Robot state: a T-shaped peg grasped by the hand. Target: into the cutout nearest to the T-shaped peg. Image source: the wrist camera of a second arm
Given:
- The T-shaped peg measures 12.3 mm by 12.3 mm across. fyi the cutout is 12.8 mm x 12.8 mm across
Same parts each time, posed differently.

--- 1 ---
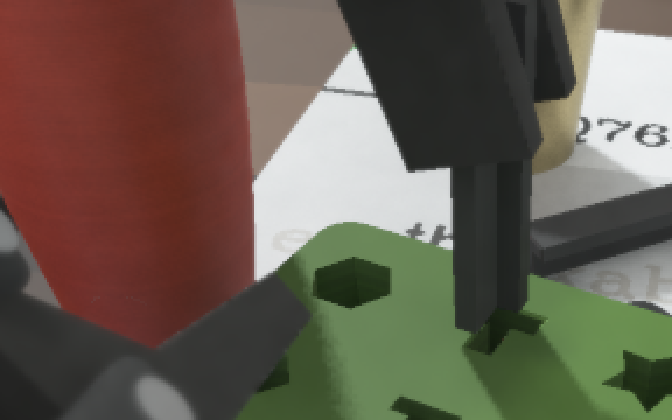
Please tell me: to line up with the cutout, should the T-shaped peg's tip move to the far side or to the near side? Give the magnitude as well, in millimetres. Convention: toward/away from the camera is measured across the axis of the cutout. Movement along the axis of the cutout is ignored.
Near side, 1.6 mm
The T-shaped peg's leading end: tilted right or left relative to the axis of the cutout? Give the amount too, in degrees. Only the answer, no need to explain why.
0°
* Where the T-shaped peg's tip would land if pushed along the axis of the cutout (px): (481, 322)

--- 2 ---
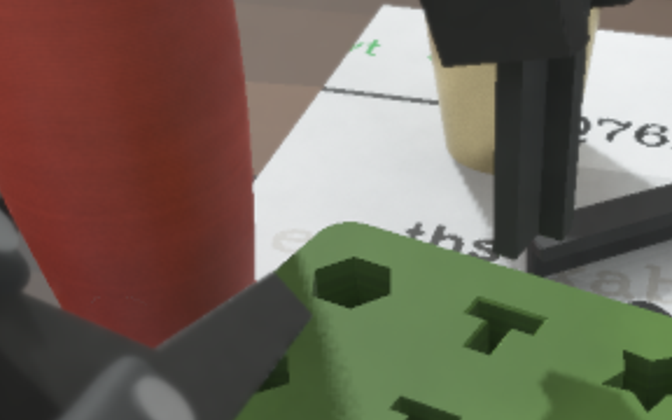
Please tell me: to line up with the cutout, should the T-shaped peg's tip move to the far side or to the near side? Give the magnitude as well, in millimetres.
Far side, 1.0 mm
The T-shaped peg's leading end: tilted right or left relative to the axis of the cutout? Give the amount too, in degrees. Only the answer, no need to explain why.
Left, 1°
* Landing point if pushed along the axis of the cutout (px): (519, 332)

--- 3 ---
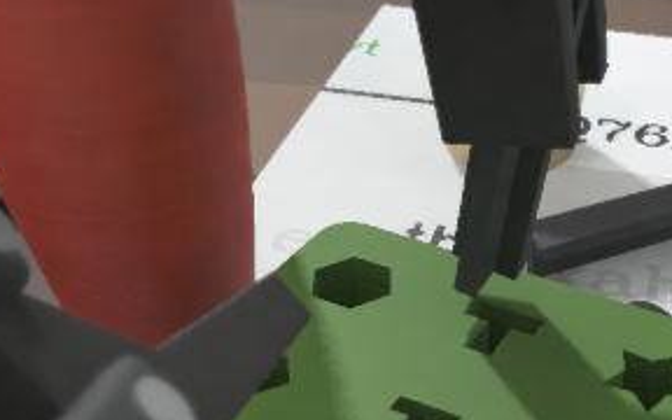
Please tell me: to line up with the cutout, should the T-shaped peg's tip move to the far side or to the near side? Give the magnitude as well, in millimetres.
Near side, 8.2 mm
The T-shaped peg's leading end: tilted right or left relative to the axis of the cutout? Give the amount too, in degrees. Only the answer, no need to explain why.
Left, 9°
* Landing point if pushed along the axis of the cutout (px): (478, 299)

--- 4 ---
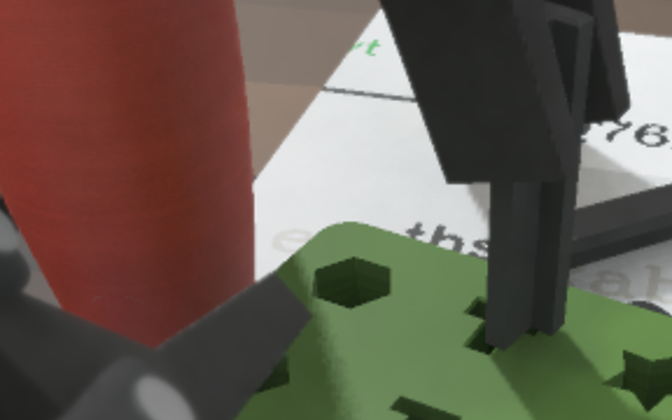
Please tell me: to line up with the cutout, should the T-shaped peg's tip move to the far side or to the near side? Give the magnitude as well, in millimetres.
Far side, 1.7 mm
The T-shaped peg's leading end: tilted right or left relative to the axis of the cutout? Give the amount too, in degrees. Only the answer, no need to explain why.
Left, 2°
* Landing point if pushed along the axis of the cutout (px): (514, 334)

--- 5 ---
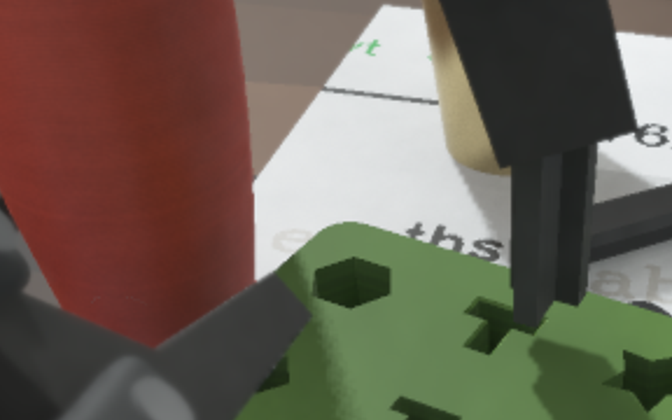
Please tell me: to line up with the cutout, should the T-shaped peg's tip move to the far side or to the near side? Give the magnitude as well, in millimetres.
Far side, 3.1 mm
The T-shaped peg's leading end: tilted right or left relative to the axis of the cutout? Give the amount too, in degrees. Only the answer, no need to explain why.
0°
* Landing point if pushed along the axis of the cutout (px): (537, 340)

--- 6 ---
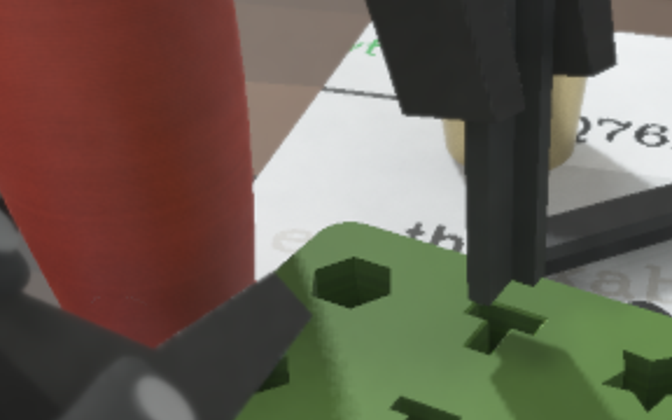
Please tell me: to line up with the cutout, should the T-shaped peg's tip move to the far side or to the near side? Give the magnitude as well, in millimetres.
Near side, 0.2 mm
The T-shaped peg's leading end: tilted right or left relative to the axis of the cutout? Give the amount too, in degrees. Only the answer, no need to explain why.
0°
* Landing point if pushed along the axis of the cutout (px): (495, 327)

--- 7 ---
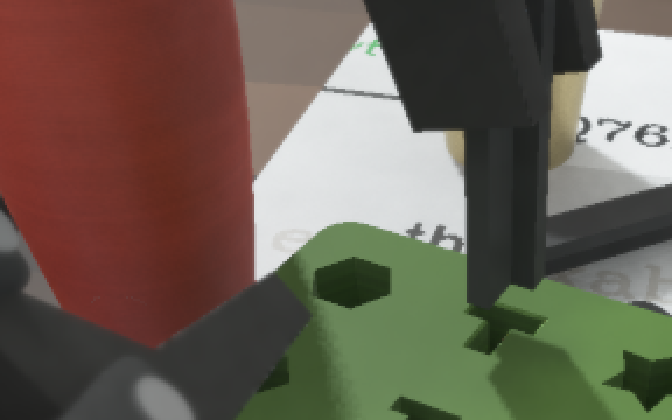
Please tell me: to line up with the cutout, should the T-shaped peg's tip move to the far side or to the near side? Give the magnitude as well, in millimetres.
0.0 mm
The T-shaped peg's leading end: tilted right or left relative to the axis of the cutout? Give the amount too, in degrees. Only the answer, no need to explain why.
0°
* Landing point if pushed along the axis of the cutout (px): (495, 328)
